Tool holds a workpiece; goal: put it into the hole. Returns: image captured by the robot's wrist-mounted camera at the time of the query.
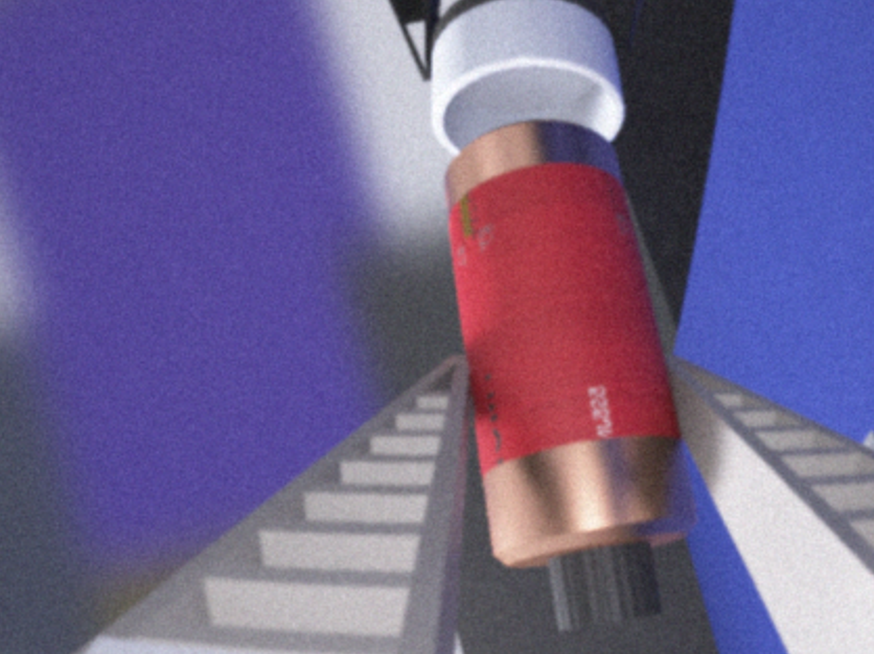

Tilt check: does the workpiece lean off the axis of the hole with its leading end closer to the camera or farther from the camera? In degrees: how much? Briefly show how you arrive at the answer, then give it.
If it were straight, the workpiece would be seen about 57° from end-on
It's seen about 57° from end-on
Its tail end leans 57 - 57 = 0°
Answer: 0°
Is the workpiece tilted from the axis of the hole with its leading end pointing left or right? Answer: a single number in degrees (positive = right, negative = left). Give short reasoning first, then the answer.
Leading end at (529, 165)
50 mm back along its center line: (574, 407)
If it were straight, that would be at (546, 410)
The difference has a component of 28.0 px right
At about 5.8 px/mm, that's 28.0 / 5.8 = 4.8 mm
Its tail end leans asin(4.8 / 50) = 6° that way, so its leading end points left
Answer: -6
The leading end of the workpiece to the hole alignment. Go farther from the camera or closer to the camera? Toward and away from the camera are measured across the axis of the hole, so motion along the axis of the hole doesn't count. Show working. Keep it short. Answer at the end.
Leading end at (529, 165), hole at (528, 121)
Gap along the axis ≈ 13.7 mm
Pushed straight in, it lands at (524, 110)
Its miss has a component of 10.8 px closer to the camera
Scale that way ≈ 2.85 px/mm
Offset = 10.8 / 2.85 = 3.8 mm
Answer: farther
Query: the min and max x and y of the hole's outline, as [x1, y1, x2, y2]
[442, 65, 614, 168]
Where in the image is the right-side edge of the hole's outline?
(615, 115)
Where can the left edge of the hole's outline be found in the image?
(442, 128)
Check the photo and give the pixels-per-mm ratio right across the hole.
4.7
